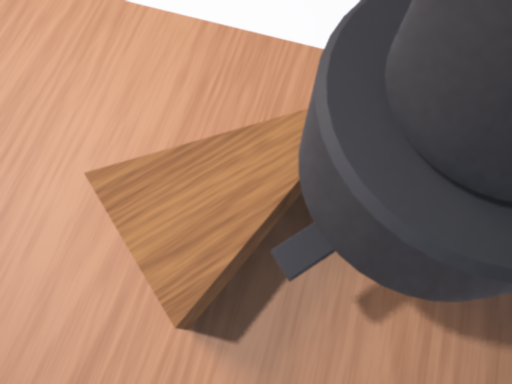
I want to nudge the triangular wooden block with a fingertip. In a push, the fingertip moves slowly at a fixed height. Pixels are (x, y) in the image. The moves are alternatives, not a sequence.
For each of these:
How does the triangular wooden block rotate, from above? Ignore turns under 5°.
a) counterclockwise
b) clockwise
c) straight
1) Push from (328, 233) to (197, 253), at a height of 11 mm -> b
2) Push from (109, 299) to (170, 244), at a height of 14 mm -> c
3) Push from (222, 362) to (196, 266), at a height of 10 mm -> b
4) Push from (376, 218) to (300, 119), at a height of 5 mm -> a
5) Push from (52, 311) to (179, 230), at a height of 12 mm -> c
